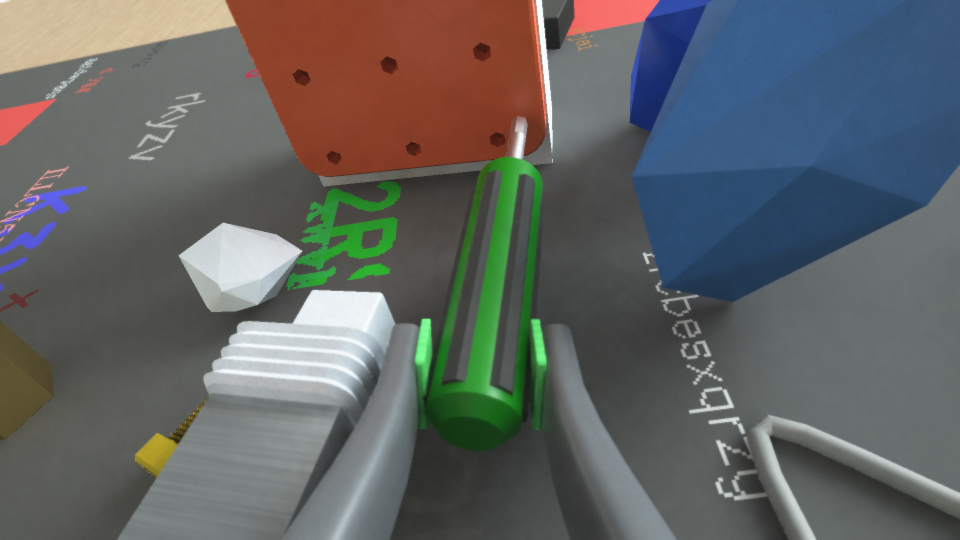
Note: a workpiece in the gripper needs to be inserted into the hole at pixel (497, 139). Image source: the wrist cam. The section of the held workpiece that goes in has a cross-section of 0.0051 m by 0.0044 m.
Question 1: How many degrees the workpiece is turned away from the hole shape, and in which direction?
8° counterclockwise

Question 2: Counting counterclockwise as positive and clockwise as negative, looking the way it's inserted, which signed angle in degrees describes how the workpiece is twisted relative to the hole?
8°

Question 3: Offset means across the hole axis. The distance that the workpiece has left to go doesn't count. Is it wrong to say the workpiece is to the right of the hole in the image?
No

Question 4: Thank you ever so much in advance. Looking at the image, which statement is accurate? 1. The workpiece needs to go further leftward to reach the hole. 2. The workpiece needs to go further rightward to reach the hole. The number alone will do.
1

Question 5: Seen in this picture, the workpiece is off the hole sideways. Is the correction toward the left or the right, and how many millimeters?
Toward the left, 6.6 mm

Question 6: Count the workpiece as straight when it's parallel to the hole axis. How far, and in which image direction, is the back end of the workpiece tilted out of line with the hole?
3° to the left

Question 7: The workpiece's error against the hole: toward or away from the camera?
Toward

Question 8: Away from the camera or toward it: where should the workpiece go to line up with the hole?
Away from it
